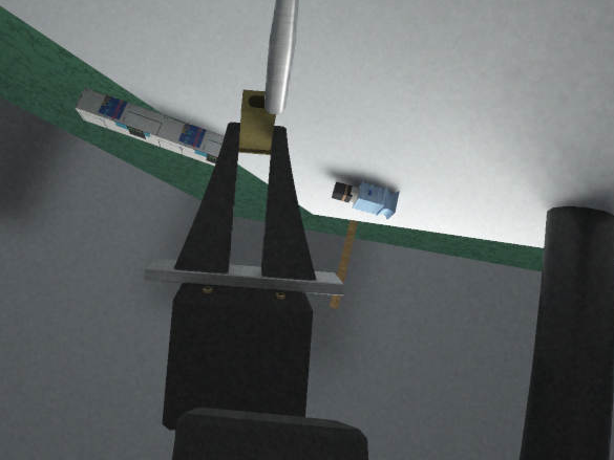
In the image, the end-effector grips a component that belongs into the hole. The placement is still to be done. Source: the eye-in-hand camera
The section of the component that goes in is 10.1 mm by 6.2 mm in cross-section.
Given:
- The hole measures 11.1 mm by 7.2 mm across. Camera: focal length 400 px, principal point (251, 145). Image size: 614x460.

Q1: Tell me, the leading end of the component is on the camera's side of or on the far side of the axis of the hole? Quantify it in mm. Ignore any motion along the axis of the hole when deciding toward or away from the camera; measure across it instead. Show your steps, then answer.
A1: Leading end at (274, 111), hole at (259, 101)
Gap along the axis ≈ 0.4 mm
Pushed straight in, it lands at (274, 111)
Its miss has a component of 7.8 px towards the camera
Scale that way ≈ 1.73 px/mm
Offset = 7.8 / 1.73 = 4.5 mm
Answer: camera's side, 4.5 mm
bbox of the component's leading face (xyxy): [267, 107, 280, 114]
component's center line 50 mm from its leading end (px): (283, 33)
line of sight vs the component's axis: 34°
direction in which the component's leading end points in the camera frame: [-0.02, 0.49, 0.87]
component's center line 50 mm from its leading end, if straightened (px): (287, 34)
